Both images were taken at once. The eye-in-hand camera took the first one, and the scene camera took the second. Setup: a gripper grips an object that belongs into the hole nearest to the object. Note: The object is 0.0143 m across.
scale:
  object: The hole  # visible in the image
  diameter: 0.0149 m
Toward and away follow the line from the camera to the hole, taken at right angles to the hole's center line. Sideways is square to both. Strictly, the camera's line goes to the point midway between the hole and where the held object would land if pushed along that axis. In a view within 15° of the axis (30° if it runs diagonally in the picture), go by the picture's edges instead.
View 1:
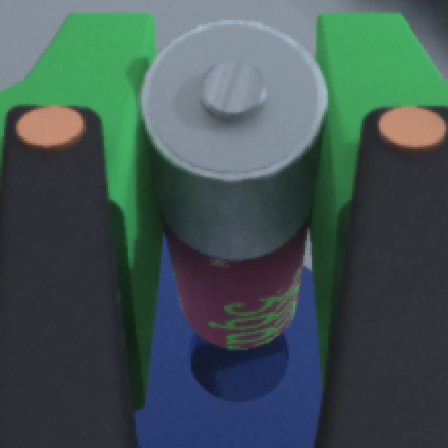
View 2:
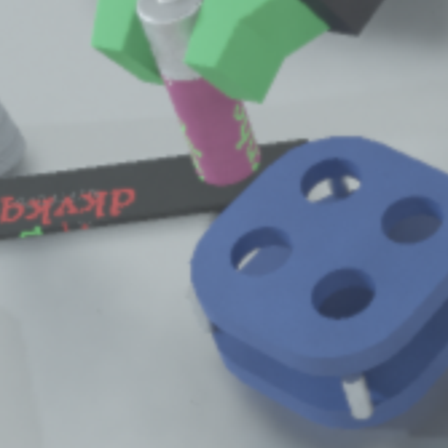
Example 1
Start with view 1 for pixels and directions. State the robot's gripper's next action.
It's lined up and straight, so guide it straight in.
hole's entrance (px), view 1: [238, 354]
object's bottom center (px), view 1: [238, 294]
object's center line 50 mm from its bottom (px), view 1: [233, 95]
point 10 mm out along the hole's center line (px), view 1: [238, 337]
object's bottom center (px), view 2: [228, 162]
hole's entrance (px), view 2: [261, 251]
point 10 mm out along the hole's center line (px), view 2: [251, 222]
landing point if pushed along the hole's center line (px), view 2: [260, 251]
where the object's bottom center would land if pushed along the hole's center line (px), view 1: [240, 353]
